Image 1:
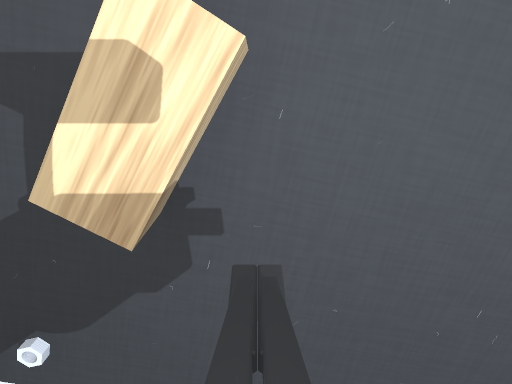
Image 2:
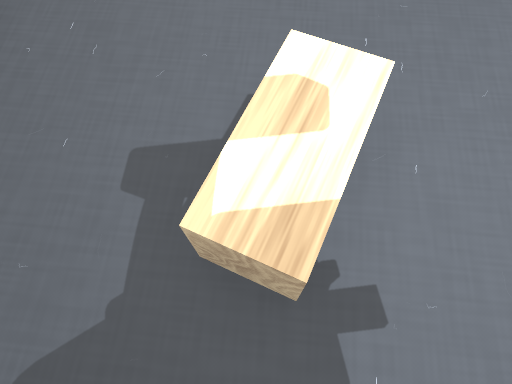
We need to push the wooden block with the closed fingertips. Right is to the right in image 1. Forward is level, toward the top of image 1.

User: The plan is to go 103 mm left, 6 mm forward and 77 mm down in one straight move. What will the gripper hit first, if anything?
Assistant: The wooden block
